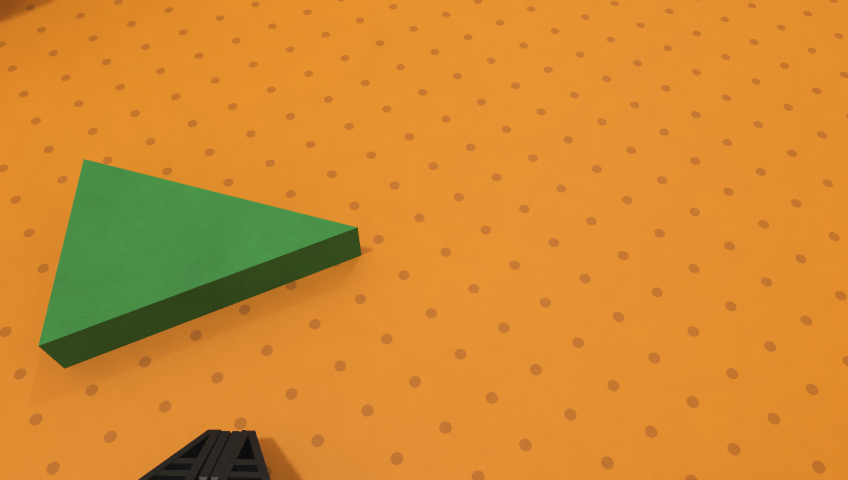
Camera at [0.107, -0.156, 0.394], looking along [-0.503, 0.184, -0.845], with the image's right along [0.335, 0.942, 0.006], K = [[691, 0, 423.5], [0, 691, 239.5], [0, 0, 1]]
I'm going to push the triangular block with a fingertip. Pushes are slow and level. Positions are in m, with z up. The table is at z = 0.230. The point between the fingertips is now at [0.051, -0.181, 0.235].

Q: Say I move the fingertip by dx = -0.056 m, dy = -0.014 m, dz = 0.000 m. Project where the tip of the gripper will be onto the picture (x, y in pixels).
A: [137, 268]

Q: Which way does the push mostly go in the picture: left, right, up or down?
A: up

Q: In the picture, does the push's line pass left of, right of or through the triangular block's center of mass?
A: Left of it

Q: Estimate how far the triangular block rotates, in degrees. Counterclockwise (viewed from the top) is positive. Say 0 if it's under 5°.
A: -30
